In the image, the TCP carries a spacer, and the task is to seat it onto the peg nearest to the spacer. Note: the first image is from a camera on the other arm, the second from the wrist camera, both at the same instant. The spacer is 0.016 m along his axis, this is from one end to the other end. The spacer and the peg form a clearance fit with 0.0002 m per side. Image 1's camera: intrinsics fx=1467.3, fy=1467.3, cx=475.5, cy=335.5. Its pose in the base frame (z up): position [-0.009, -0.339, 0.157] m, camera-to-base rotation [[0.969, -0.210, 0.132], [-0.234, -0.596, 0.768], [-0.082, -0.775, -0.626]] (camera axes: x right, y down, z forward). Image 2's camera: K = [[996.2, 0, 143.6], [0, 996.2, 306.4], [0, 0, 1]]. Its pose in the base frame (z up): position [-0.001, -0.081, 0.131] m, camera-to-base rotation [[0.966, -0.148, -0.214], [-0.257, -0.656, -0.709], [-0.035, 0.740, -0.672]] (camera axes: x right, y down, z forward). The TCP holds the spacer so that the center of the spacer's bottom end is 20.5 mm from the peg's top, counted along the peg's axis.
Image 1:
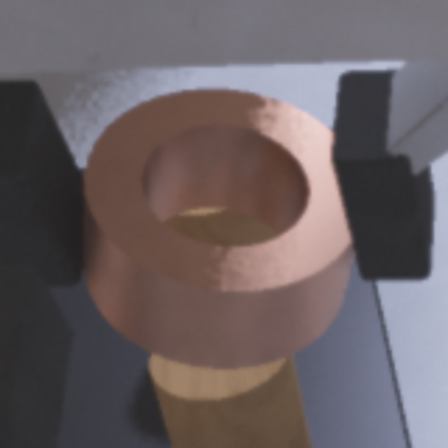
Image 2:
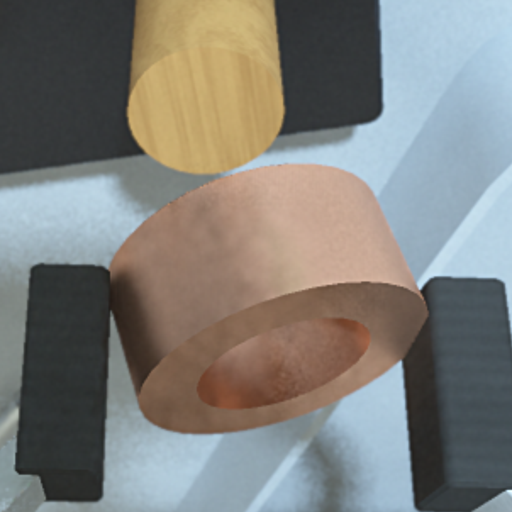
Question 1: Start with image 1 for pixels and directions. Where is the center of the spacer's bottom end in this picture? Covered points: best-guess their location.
(218, 266)
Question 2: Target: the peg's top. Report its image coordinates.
(219, 352)
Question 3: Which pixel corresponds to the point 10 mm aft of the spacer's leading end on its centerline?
(223, 217)
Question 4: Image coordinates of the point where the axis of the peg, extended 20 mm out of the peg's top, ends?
(192, 244)
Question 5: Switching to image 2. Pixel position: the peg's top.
(205, 114)
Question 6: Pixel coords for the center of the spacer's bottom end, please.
(241, 254)
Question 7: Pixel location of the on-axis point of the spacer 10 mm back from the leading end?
(266, 320)
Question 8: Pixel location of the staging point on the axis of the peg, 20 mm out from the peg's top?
(206, 213)
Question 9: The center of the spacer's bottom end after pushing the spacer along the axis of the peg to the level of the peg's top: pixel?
(237, 151)
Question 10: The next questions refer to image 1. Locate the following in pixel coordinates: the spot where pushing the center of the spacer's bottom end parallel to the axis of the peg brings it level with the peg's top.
(245, 378)
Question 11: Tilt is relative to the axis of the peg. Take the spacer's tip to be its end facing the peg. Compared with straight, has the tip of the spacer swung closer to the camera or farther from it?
farther
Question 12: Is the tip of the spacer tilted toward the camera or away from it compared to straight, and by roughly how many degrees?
Away from the camera, 17°
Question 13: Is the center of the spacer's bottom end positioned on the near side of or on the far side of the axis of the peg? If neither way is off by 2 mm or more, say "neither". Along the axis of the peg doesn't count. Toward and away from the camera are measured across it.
near side
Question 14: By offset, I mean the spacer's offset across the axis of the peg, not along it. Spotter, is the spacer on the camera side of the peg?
Yes
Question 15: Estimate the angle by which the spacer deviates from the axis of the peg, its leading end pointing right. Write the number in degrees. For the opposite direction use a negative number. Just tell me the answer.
-12
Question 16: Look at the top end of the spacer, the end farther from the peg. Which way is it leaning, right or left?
Right
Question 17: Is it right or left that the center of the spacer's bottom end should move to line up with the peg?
left
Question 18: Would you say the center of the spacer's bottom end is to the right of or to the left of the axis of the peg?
right
